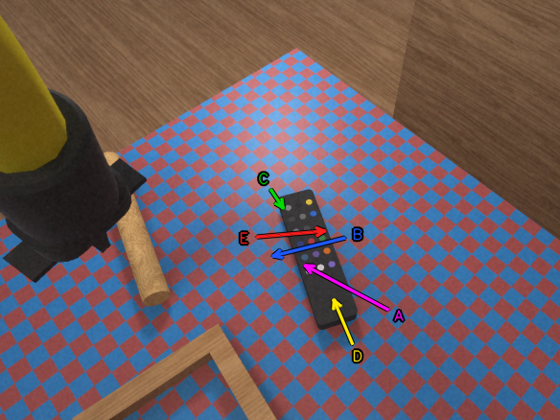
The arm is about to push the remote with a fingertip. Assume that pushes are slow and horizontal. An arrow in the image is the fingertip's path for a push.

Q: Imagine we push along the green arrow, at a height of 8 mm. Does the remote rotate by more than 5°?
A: No.
